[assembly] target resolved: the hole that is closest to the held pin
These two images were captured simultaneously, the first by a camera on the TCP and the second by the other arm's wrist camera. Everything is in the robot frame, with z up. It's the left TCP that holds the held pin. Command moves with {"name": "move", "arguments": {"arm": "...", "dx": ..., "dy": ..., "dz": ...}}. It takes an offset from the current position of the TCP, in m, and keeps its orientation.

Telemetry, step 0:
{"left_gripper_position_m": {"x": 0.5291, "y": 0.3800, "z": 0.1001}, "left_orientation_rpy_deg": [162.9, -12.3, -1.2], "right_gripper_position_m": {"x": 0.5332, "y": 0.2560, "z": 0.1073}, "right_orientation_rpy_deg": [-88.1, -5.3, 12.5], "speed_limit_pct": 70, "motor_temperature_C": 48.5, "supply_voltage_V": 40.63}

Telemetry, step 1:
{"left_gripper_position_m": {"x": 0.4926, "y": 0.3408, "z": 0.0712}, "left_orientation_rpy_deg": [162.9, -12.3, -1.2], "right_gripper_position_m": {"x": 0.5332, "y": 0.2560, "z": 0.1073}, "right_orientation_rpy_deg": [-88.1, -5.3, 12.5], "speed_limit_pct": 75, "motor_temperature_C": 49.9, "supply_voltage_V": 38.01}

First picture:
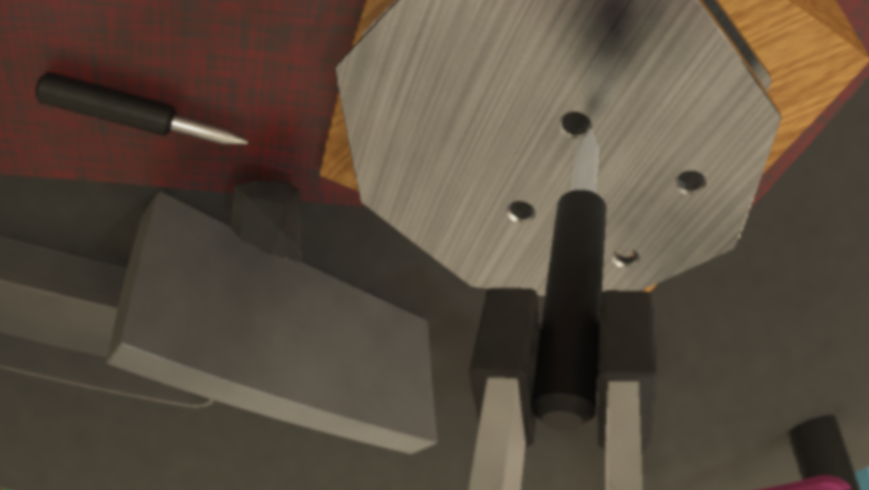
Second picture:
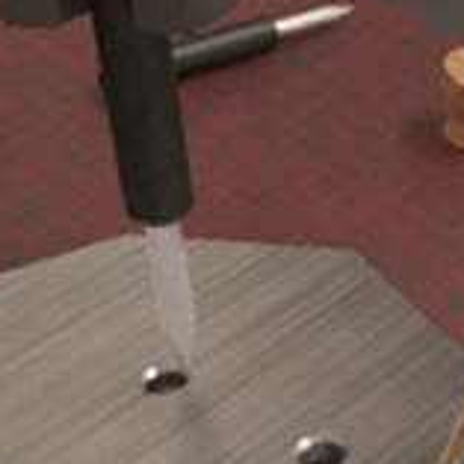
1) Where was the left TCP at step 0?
{"x": 0.5291, "y": 0.3800, "z": 0.1001}
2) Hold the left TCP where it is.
{"name": "move", "arguments": {"arm": "left", "dx": 0.0000, "dy": 0.0000, "dz": 0.0000}}
